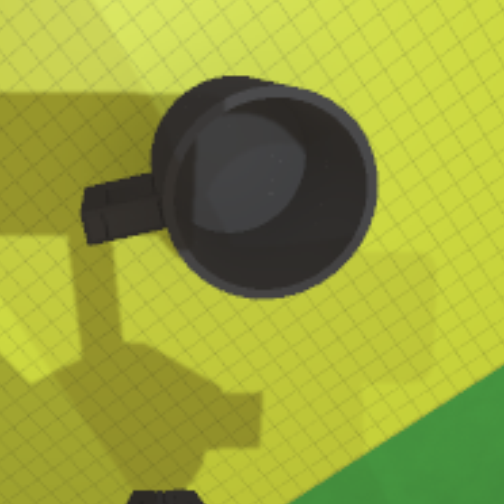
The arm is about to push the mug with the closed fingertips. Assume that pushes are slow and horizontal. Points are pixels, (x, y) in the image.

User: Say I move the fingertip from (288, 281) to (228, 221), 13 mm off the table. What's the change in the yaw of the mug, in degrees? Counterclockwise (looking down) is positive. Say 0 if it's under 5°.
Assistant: -23
